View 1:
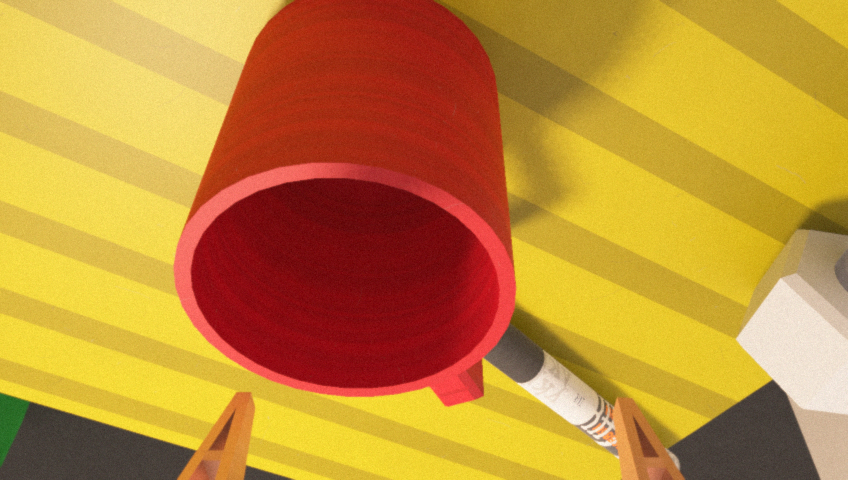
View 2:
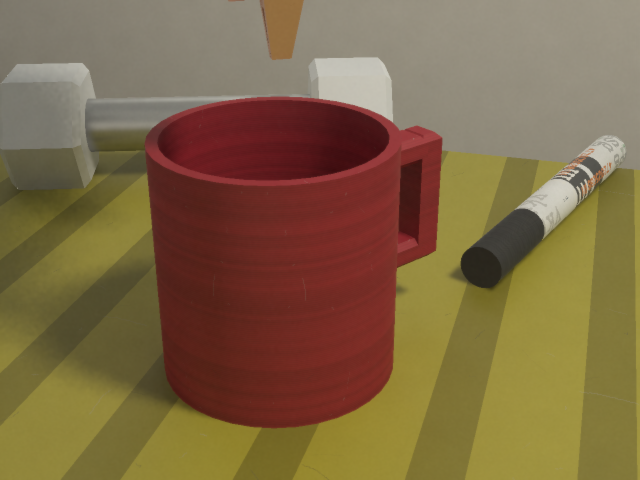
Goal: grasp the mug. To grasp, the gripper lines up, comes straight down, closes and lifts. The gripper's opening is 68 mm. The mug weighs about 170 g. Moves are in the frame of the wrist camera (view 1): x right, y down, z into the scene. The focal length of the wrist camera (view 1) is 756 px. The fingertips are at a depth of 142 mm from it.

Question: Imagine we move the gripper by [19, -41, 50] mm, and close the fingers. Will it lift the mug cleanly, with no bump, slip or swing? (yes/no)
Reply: yes
